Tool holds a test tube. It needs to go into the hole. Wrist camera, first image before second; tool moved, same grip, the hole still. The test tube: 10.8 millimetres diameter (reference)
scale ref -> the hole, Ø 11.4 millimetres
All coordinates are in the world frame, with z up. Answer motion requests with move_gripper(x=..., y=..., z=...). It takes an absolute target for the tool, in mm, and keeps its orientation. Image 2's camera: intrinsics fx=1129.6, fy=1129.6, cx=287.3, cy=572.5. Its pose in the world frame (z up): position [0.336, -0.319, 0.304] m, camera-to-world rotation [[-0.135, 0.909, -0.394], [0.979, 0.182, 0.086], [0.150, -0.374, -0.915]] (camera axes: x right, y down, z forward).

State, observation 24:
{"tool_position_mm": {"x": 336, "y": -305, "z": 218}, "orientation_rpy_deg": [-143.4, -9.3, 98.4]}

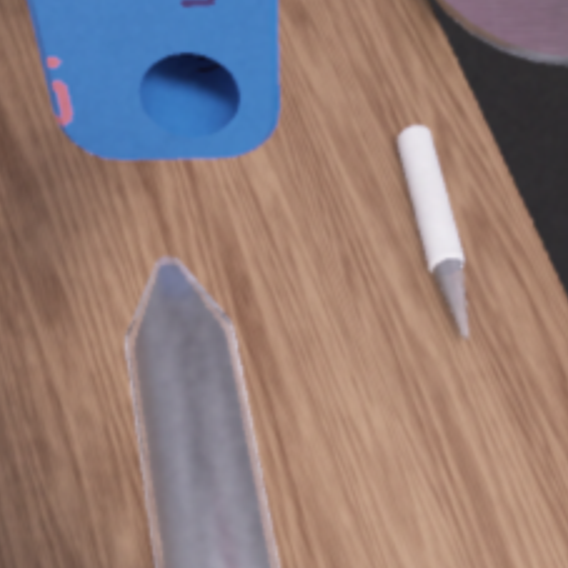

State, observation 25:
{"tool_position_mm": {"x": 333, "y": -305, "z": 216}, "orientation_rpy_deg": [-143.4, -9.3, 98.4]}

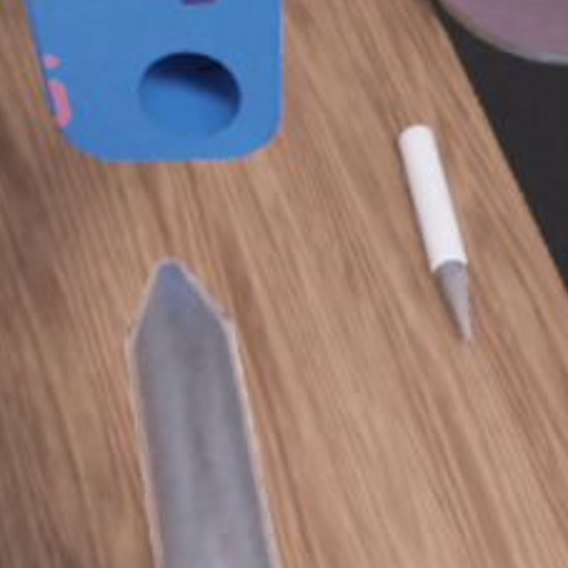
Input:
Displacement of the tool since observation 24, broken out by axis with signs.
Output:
{"x": -3, "y": 0, "z": -2}
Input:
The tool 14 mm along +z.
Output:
move_gripper(x=333, y=-305, z=230)
